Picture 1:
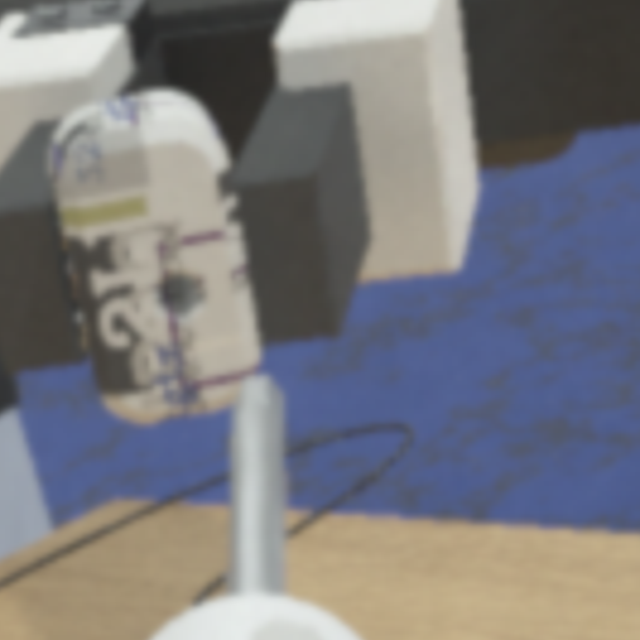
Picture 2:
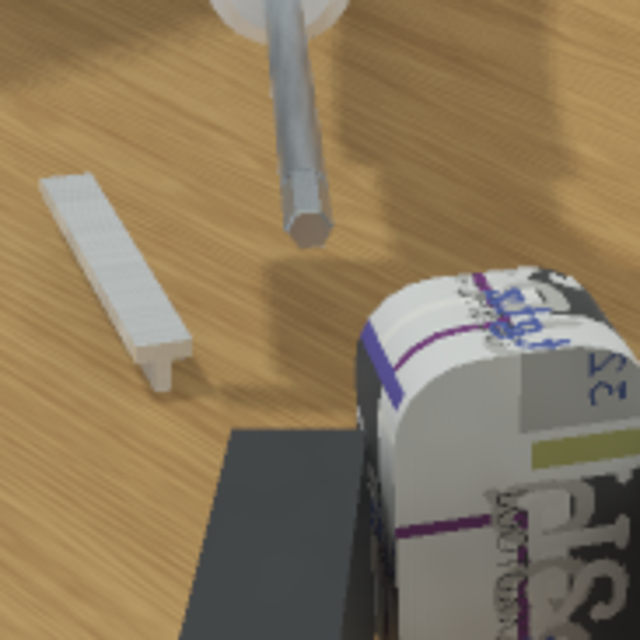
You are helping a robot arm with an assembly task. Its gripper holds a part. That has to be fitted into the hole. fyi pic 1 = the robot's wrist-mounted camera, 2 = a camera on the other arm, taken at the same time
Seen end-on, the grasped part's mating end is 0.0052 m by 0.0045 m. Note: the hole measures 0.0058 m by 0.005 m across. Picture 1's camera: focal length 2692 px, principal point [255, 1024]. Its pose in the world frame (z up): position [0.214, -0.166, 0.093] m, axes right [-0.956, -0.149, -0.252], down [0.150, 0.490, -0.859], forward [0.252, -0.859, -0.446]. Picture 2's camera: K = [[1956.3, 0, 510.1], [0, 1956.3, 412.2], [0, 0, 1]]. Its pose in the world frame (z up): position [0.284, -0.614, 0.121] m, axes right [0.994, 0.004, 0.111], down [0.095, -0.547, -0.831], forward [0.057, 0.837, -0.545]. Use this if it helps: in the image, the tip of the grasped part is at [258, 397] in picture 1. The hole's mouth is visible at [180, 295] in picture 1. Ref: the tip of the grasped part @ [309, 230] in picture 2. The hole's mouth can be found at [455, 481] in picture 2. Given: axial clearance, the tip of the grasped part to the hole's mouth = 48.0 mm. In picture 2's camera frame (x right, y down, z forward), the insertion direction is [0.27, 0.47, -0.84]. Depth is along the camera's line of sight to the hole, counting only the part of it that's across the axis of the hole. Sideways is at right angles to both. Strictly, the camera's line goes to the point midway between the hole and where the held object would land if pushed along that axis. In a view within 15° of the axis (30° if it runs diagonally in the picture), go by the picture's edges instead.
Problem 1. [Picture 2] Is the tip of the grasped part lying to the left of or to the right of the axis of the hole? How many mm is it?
left, 2.3 mm
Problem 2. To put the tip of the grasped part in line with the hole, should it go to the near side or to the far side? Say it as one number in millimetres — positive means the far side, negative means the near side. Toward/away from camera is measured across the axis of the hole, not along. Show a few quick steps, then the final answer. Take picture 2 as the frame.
Picture 2: tip at [309, 230], hole at [455, 481]
Picture 1: tip at [258, 397], hole at [180, 295]
Let g be the gap along the axis, d the offset away from picture 2's camera, and s the offset to the right in picture 2
s ≈ -2.3 mm
In picture 2 it looks 29.8 mm out along the axis: 0.56 g - 0.83 d - 0.01 s = 29.8
In picture 1 it looks 12.2 mm out along the axis: 0.29 g + 0.82 d - 0.49 s = 12.2
Solving: g = 48.0 mm, d = -3.5 mm
Answer: 3.5
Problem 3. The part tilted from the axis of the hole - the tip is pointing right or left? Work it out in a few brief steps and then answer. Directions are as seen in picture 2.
Tip at [309, 230]
50 mm back along its center line: [288, 56]
If it were straight, that would be at [237, 72]
The difference has a component of 53.8 px right
At about 8.03 px/mm, that's 53.8 / 8.03 = 6.7 mm
Its rear end leans asin(6.7 / 50) = 8° that way, so its tip points left
Answer: left
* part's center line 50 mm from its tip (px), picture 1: [257, 573]
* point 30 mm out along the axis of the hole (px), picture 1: [209, 374]
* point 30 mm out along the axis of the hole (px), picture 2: [379, 325]
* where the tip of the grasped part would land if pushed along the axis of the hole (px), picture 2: [413, 459]
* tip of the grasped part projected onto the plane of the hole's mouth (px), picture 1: [205, 268]
